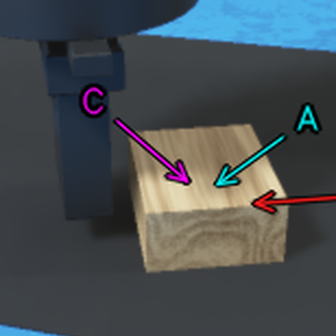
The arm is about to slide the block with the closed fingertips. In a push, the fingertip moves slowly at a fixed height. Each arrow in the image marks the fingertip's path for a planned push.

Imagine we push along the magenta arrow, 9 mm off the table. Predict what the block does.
It slides along with almost no turn.
